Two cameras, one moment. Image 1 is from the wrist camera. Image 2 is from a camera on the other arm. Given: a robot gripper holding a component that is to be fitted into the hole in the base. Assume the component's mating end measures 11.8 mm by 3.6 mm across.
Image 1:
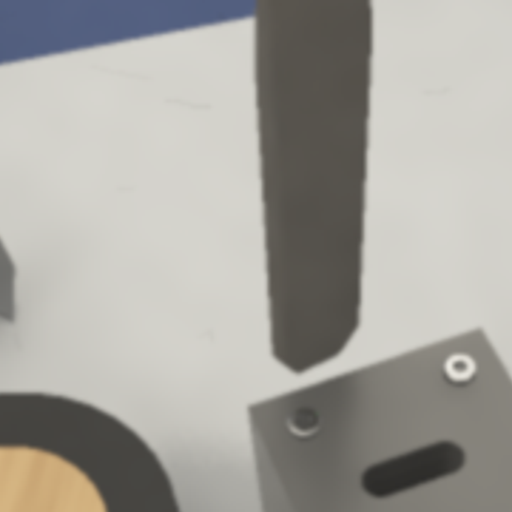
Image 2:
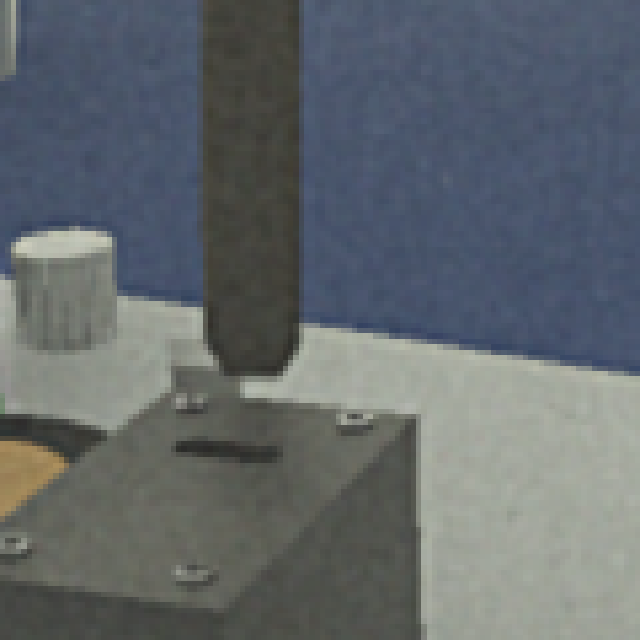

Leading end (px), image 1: (315, 358)
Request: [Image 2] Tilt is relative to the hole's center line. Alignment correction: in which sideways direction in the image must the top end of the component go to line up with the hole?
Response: Left
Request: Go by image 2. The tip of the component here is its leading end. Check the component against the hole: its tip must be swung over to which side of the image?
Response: Right
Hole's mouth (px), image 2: (227, 450)
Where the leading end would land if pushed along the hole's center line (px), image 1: (316, 368)
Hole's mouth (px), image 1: (413, 468)
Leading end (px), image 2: (252, 375)
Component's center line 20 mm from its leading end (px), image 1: (315, 235)
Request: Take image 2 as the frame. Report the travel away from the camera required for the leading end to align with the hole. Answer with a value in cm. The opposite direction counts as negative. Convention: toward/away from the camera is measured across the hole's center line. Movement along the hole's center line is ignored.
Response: -1.9
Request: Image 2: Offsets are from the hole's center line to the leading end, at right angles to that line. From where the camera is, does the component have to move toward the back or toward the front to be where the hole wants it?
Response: front
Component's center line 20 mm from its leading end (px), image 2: (250, 210)
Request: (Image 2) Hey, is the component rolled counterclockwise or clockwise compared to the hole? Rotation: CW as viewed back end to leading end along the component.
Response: Counterclockwise
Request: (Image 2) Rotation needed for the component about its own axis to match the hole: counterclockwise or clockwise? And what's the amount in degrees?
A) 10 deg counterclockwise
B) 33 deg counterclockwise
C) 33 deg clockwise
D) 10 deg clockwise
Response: D
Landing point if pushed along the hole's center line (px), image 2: (253, 390)
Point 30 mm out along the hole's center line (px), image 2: (214, 183)
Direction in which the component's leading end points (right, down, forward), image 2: [-0.05, 0.91, 0.40]
